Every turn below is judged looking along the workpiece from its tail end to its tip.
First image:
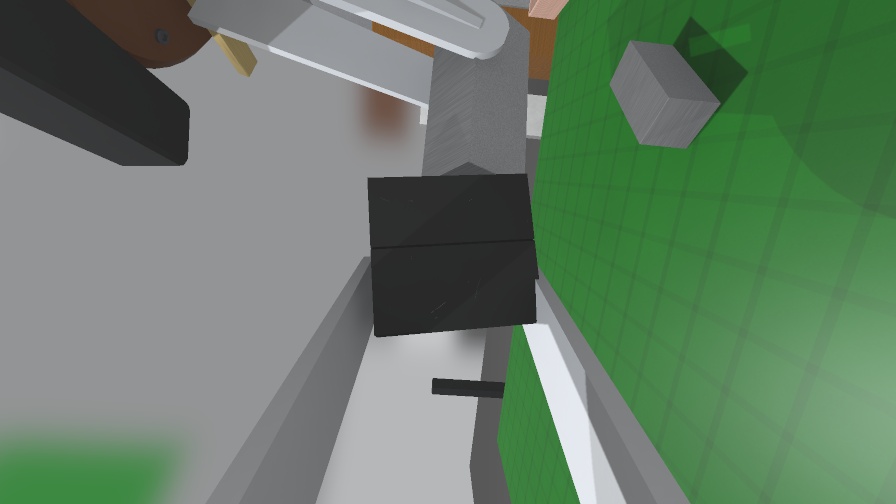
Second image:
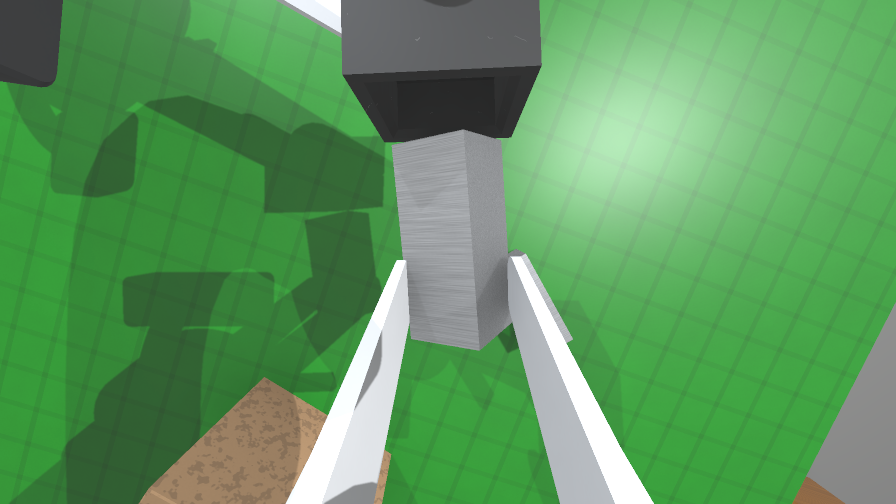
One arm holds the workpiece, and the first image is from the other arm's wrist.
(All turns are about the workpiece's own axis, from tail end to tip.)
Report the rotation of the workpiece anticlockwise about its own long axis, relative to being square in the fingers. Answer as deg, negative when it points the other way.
31

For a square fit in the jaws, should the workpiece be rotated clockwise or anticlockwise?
Clockwise
